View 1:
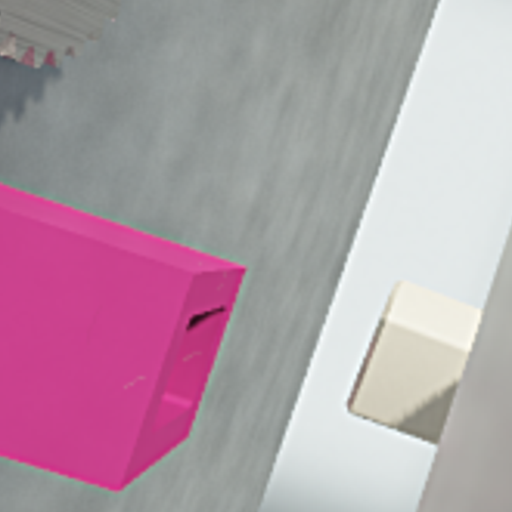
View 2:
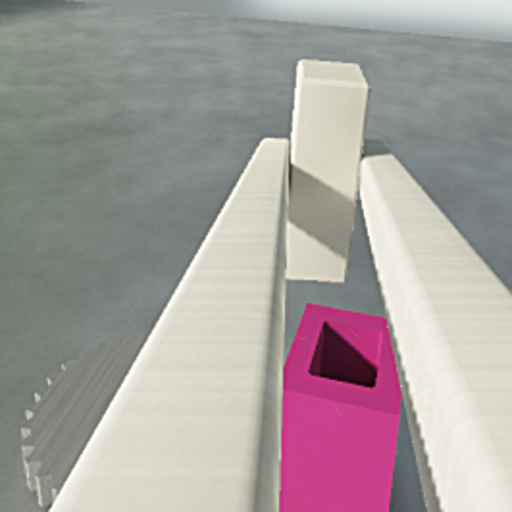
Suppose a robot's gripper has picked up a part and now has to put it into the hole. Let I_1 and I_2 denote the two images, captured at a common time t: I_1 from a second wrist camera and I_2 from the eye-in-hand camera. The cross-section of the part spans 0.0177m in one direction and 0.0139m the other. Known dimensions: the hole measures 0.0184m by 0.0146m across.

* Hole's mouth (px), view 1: (190, 365)
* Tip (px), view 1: (371, 340)
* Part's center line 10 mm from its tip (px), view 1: (442, 367)
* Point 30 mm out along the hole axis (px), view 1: (419, 440)
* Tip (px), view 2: (312, 260)
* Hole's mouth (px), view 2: (347, 351)
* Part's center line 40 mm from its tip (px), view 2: (330, 91)
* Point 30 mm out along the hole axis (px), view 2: (356, 234)
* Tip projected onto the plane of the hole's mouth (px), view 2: (308, 334)
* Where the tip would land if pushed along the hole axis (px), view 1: (222, 290)
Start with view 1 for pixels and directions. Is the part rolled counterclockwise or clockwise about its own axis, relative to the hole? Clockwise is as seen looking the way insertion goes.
Counterclockwise
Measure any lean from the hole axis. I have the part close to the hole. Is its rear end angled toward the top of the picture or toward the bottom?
Bottom
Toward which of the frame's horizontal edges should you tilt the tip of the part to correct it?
Toward the bottom edge
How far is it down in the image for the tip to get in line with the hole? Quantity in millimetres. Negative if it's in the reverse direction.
10.2
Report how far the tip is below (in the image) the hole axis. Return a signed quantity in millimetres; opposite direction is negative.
-10.2
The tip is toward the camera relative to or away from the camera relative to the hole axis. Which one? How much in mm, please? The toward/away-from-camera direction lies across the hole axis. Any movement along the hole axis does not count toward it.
Away, 1.6 mm
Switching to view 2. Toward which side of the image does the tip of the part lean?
Left
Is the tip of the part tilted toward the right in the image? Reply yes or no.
no
